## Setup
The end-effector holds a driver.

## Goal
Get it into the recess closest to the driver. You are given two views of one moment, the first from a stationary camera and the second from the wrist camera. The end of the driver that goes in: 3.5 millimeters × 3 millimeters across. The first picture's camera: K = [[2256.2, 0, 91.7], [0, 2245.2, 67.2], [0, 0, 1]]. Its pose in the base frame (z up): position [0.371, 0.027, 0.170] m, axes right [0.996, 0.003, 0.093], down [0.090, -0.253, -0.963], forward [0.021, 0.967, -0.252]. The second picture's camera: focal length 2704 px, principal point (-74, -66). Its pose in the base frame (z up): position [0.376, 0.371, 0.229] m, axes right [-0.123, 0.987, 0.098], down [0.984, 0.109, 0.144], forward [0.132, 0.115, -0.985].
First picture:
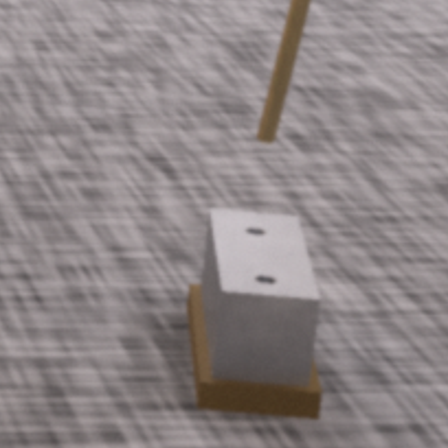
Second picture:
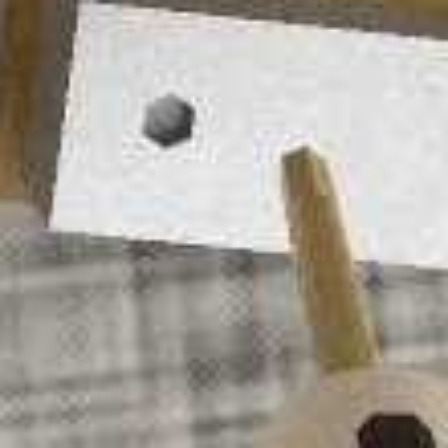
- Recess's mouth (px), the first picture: (265, 279)
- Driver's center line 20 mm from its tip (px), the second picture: (327, 276)
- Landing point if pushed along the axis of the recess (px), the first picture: (249, 271)
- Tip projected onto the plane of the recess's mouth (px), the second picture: (223, 92)
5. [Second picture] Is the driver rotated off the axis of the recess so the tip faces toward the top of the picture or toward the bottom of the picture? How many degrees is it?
5 degrees up
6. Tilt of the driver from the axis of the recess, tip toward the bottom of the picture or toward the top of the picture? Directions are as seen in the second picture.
Up
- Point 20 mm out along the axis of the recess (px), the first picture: (278, 175)
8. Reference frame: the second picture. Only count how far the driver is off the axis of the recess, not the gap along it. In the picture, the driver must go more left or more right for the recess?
More left
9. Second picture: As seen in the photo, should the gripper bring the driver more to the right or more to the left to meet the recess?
It should bring it more to the left.
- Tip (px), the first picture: (265, 140)
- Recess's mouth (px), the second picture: (169, 121)
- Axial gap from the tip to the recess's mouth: 25.2 mm
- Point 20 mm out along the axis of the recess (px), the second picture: (224, 184)
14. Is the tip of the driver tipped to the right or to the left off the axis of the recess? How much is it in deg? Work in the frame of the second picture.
9 degrees right
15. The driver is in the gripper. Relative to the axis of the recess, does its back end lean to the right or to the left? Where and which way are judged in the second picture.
Left
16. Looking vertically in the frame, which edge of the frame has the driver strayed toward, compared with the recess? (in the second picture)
The top edge
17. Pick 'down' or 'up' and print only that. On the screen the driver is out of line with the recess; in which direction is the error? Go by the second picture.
up
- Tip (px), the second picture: (302, 169)
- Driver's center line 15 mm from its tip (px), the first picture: (284, 65)
